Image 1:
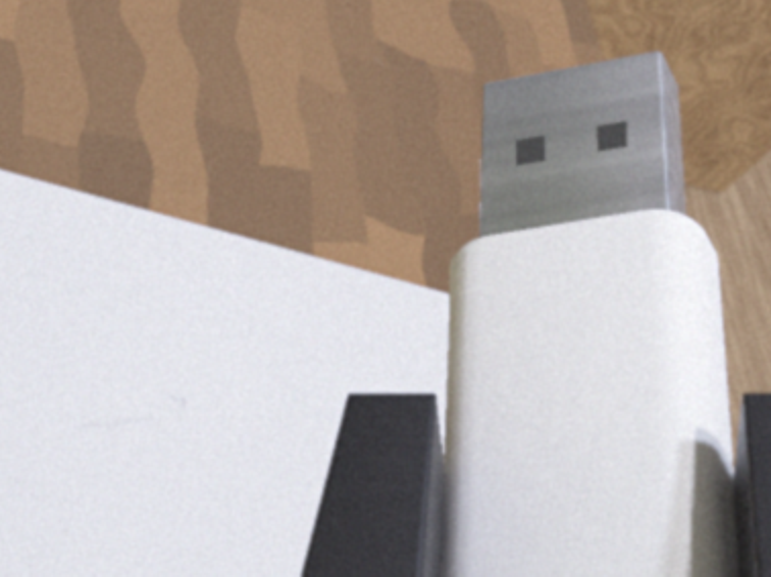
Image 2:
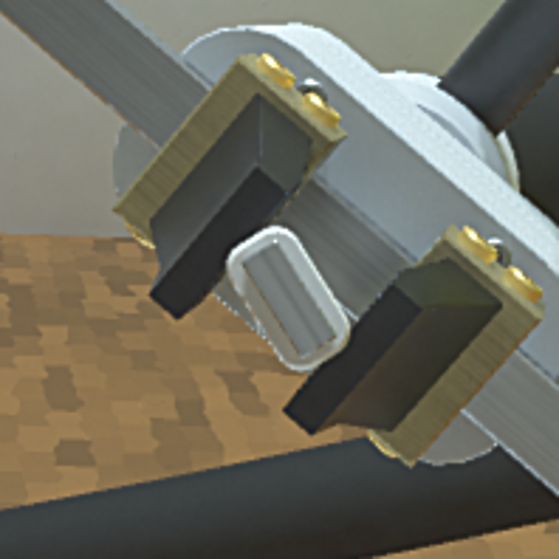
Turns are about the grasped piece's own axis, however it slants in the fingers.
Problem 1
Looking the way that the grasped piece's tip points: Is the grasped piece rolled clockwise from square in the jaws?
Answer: No
